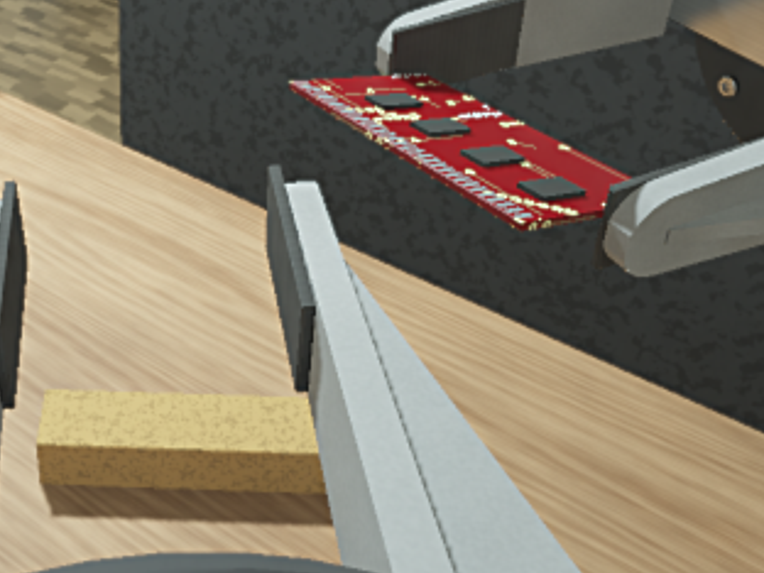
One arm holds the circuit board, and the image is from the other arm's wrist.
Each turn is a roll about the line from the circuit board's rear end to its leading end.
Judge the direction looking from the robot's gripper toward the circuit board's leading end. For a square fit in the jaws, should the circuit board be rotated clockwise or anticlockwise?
Anticlockwise
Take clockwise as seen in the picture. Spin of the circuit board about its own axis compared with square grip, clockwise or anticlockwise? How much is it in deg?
4.9 deg anticlockwise
